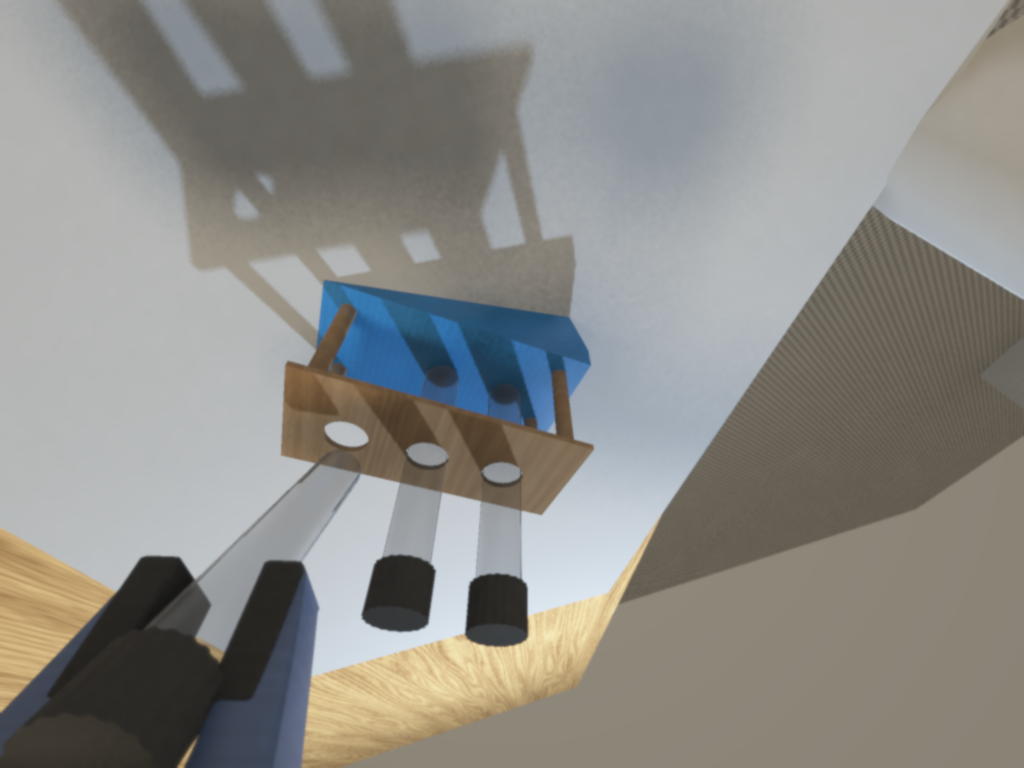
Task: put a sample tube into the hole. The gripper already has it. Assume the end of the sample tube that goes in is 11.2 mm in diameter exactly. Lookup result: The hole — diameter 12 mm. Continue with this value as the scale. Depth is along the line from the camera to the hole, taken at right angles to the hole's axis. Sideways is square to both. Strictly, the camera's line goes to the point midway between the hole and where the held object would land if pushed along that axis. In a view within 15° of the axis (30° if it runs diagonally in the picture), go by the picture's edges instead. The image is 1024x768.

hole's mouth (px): (345, 437)
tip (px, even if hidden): (340, 469)
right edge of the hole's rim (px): (367, 443)
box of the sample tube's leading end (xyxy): [320, 451, 359, 487]
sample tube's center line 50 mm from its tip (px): (238, 589)
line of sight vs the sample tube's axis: 27 degrees
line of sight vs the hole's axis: 52 degrees
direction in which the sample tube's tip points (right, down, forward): [-0.06, -0.19, 0.98]
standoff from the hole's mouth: 7.4 mm
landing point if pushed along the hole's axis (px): (348, 447)

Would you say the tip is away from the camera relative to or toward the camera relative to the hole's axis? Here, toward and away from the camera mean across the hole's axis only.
away

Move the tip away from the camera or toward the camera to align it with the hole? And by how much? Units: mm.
toward, 4.3 mm

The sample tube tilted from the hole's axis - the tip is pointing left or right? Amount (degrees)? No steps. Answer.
right, 9 degrees

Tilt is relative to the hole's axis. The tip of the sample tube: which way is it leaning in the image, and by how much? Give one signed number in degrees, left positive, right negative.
-9°

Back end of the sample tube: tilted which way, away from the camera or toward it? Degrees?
Toward the camera, 31°

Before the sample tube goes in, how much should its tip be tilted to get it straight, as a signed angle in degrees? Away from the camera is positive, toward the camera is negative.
-31°
